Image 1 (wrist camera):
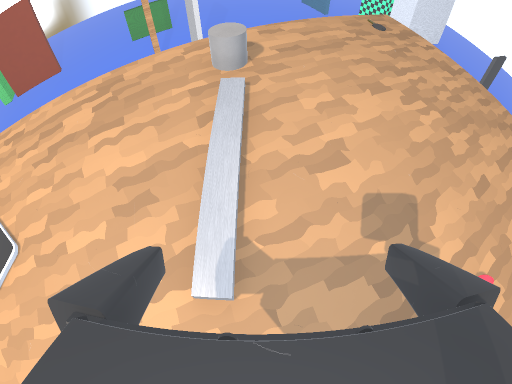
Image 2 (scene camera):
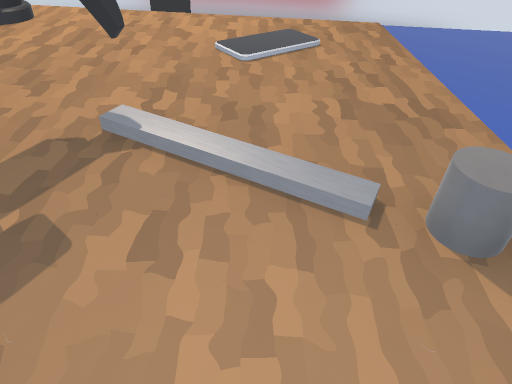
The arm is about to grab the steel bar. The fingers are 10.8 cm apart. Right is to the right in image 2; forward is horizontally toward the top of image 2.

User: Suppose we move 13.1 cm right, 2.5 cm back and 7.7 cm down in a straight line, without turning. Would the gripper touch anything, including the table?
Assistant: Yes
